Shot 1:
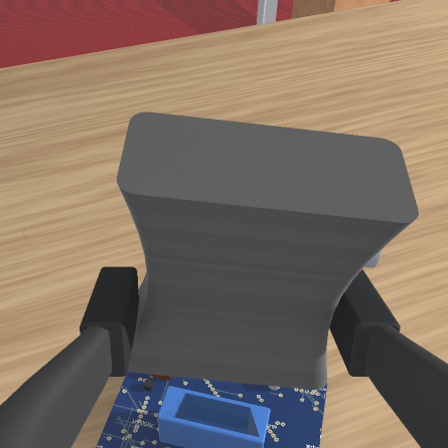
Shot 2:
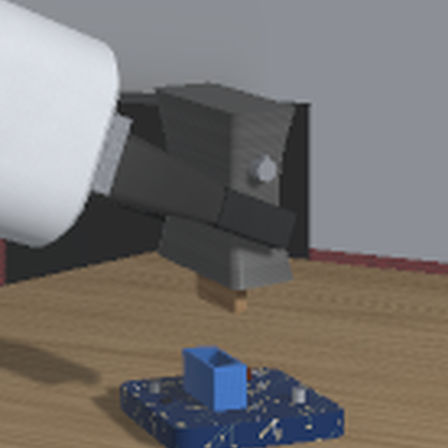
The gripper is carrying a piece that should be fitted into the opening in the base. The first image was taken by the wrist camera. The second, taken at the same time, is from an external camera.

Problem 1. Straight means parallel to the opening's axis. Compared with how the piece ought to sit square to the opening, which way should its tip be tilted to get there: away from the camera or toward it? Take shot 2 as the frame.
Toward it
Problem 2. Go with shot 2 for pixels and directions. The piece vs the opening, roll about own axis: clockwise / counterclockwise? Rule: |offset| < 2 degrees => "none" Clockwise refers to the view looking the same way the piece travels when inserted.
Counterclockwise
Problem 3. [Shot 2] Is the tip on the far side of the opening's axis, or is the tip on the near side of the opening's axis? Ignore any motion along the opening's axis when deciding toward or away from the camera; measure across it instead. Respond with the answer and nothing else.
Far side
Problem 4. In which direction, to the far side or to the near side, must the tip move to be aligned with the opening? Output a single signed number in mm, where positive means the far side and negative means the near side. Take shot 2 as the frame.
-1
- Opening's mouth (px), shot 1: (214, 412)
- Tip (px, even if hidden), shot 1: (219, 368)
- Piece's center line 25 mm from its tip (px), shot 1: (231, 315)
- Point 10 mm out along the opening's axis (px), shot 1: (215, 394)
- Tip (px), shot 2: (224, 304)
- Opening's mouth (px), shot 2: (214, 356)
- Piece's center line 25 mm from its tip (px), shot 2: (223, 234)
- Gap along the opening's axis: 18 mm
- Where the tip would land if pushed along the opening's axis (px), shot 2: (224, 355)
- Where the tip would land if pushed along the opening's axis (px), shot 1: (217, 402)
